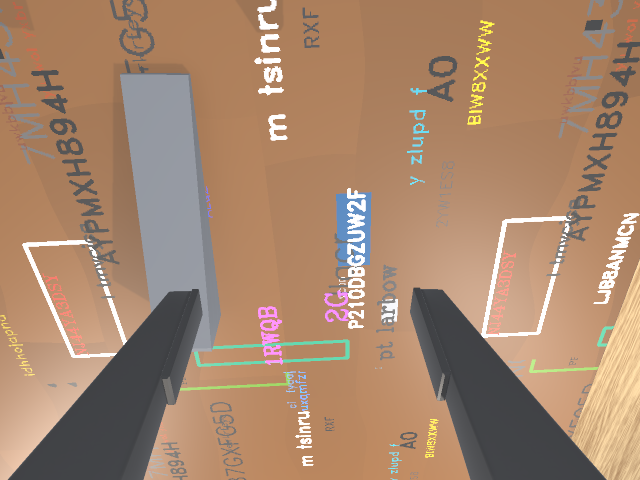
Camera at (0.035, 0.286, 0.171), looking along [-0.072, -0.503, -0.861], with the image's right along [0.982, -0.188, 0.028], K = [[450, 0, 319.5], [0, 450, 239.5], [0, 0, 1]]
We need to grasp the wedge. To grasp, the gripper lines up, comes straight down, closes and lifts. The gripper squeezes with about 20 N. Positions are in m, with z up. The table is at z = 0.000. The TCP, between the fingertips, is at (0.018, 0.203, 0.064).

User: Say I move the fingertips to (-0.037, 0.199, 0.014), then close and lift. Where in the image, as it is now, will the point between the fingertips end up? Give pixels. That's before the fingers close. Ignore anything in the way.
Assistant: (176, 255)

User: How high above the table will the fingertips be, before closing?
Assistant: 0.014 m

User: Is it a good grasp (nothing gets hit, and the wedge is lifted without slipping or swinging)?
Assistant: Yes

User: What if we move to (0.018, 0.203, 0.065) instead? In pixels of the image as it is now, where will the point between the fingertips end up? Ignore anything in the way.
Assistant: (306, 302)

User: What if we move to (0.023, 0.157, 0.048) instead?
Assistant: (342, 366)
